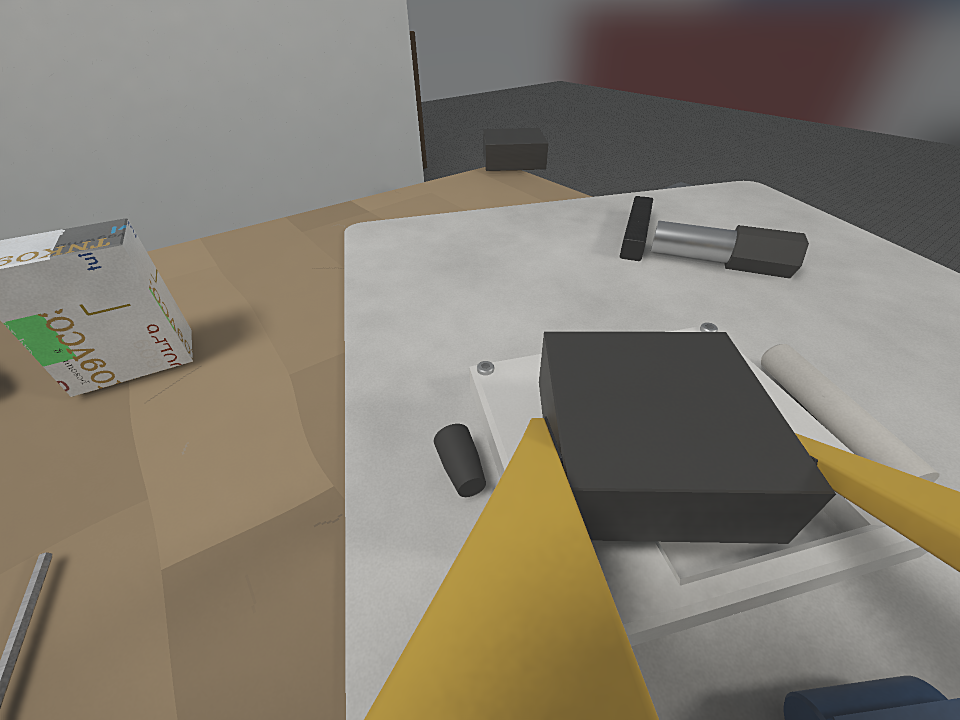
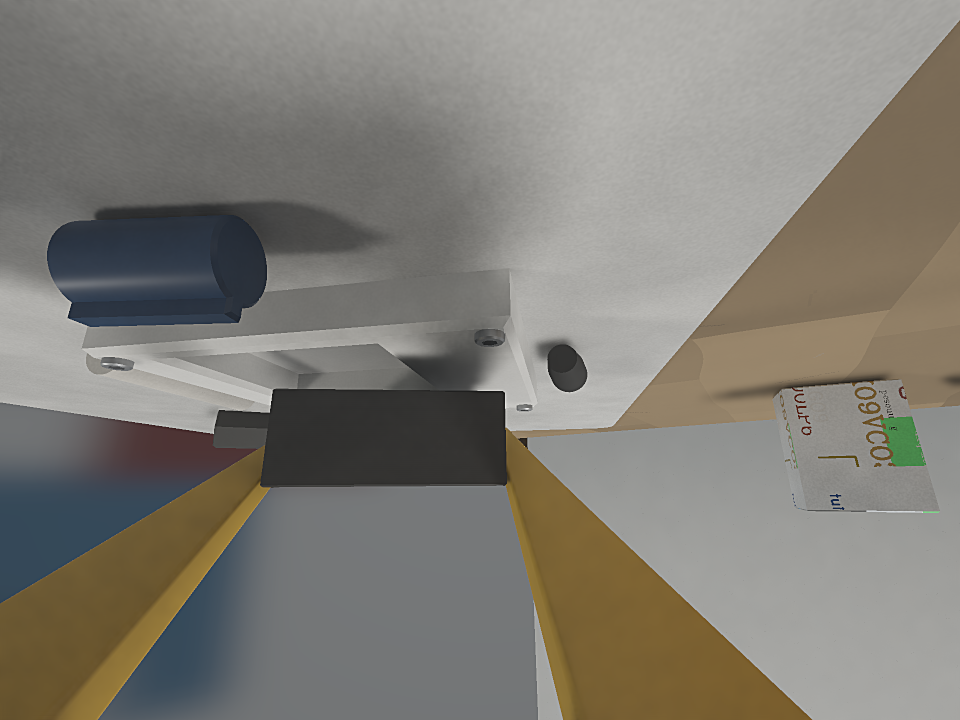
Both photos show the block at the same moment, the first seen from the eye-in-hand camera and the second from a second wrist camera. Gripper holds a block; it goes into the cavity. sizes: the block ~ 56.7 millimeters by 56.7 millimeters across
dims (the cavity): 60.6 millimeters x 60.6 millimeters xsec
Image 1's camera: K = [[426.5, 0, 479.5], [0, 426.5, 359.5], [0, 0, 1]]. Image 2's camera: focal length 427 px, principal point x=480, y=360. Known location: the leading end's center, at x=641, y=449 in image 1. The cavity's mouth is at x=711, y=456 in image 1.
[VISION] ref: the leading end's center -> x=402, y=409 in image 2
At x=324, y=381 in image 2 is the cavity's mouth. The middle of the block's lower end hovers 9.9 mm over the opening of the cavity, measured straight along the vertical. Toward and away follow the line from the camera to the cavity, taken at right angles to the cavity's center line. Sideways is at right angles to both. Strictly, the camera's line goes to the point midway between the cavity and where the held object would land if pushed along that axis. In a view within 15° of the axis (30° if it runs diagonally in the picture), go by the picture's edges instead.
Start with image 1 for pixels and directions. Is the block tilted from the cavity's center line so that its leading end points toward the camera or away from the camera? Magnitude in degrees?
0°

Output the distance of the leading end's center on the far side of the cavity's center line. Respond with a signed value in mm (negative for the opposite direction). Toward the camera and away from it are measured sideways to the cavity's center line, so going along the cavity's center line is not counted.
-18.8

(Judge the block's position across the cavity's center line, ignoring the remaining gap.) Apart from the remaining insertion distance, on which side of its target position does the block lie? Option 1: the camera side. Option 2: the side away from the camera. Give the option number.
1

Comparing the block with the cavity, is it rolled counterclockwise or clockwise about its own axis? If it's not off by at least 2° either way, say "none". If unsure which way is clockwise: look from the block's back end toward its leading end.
Clockwise

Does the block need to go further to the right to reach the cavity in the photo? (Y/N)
Y
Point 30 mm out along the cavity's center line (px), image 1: x=747, y=390
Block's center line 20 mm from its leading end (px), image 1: x=658, y=403
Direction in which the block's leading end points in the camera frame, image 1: [0.02, 0.76, 0.65]
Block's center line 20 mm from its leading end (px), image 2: x=399, y=475
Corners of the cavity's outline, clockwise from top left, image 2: x=162, y=361, x=373, y=346, x=440, y=395, x=295, y=402
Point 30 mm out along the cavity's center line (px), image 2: x=315, y=477
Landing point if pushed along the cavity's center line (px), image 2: x=403, y=378
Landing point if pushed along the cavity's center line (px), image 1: x=634, y=469
